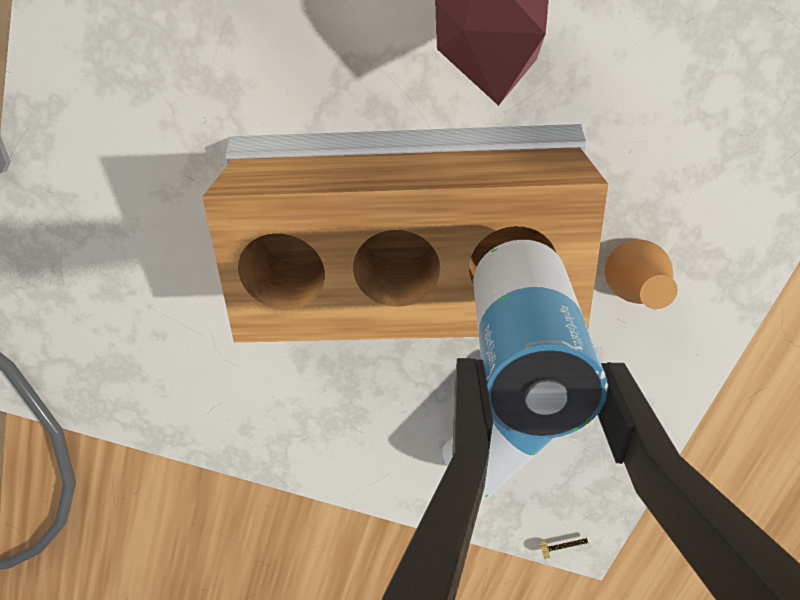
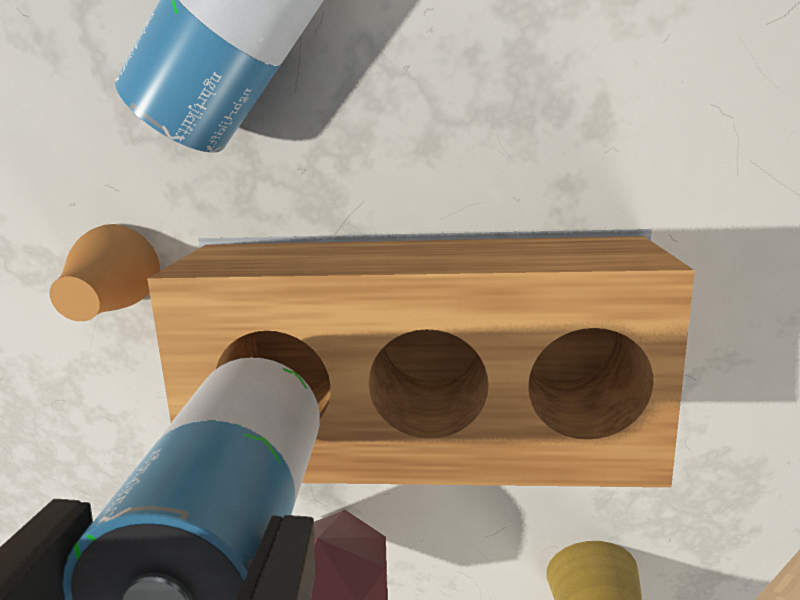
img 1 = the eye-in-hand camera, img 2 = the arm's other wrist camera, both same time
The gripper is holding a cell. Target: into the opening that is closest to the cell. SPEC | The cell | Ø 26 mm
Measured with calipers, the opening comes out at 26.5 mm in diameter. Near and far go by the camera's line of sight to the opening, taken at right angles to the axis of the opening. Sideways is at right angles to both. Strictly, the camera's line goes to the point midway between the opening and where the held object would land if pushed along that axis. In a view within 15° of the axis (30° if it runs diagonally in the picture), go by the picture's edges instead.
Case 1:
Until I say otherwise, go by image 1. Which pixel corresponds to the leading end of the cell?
[519, 280]
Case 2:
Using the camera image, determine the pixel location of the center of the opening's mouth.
[513, 266]
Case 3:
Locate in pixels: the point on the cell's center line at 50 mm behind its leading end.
[545, 395]
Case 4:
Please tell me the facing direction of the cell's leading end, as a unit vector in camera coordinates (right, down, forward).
[0.05, -0.51, 0.86]
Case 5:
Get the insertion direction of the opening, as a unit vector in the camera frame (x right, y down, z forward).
[0.01, -0.51, 0.86]
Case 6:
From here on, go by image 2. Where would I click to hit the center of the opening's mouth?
[272, 385]
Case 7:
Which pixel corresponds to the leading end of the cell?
[258, 414]
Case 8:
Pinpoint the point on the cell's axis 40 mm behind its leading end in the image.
[187, 547]
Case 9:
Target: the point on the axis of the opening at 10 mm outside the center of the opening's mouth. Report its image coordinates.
[259, 406]
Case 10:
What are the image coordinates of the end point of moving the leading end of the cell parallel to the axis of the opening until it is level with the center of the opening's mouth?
[272, 390]
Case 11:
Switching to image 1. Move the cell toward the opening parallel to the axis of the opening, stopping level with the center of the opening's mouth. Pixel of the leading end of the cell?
[513, 262]
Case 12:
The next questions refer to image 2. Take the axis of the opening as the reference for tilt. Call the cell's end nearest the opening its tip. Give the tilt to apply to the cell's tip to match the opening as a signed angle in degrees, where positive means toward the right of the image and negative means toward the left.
+2°
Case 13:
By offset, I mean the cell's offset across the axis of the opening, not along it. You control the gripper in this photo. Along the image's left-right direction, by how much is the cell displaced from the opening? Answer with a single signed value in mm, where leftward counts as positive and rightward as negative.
-0.6 mm
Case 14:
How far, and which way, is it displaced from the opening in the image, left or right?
0.6 mm right
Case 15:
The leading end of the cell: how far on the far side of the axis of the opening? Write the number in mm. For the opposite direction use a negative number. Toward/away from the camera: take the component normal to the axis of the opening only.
1.2
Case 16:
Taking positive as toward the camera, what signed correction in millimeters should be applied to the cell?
+1.2 mm
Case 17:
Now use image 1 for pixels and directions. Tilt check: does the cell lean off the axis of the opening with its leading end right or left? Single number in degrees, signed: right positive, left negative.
2
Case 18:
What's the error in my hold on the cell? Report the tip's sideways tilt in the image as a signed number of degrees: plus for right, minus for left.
2°
